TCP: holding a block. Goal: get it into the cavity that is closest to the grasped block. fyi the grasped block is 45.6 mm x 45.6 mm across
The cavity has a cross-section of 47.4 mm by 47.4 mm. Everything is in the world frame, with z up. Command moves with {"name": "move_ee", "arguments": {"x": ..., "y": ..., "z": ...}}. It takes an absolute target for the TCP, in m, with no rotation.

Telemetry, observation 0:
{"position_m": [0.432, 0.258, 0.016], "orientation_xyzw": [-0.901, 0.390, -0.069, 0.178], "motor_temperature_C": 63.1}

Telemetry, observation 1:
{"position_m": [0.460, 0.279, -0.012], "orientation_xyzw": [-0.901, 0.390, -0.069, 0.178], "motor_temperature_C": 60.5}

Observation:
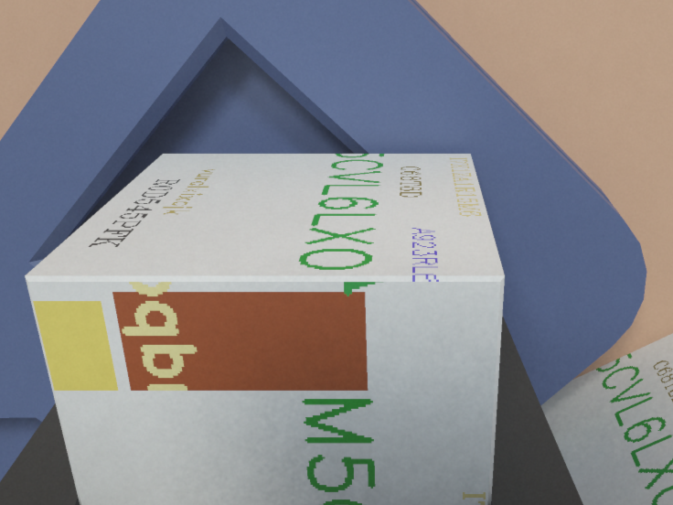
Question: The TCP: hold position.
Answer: {"name": "move_ee", "arguments": {"x": 0.460, "y": 0.279, "z": -0.012}}
